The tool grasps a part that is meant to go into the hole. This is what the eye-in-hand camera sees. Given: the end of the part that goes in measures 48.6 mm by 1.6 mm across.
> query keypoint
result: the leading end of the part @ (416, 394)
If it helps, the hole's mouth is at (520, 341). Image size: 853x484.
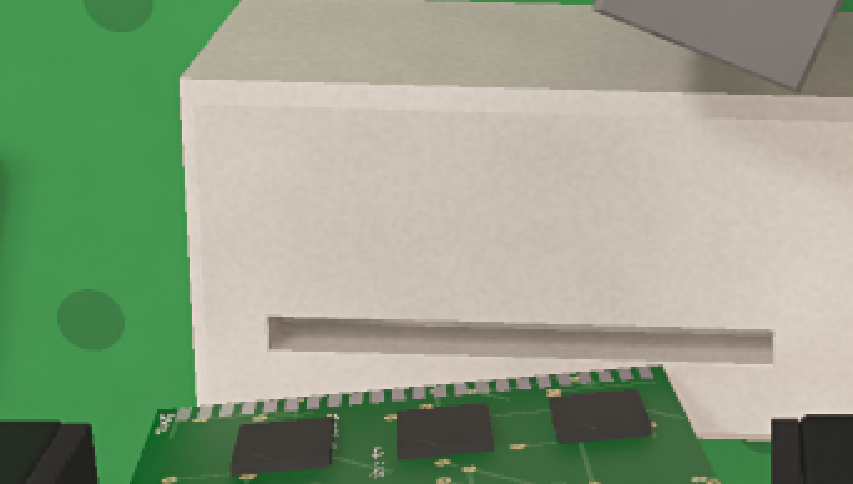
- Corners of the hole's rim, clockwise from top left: (267, 317), (774, 332), (772, 365), (269, 351)
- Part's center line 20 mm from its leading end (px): (419, 465)
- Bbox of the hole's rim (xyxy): [267, 317, 774, 365]
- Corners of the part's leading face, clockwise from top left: (163, 408), (657, 364), (657, 380), (163, 425)
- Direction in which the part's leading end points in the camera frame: [-0.18, -0.04, 0.98]
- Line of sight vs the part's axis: 18°
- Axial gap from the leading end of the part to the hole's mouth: 6.0 mm
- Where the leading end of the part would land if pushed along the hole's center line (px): (426, 362)
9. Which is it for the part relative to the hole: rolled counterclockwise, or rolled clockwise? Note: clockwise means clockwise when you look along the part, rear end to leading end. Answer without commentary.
Counterclockwise
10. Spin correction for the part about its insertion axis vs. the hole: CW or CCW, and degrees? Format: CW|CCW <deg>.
CW 2
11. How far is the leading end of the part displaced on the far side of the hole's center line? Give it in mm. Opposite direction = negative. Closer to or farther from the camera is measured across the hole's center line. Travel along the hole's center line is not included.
+4.9
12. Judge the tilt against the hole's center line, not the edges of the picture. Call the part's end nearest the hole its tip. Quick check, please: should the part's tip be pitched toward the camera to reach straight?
Yes
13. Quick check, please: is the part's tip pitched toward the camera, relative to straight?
No
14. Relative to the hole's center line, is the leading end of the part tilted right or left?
Left
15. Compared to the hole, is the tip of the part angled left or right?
Left.
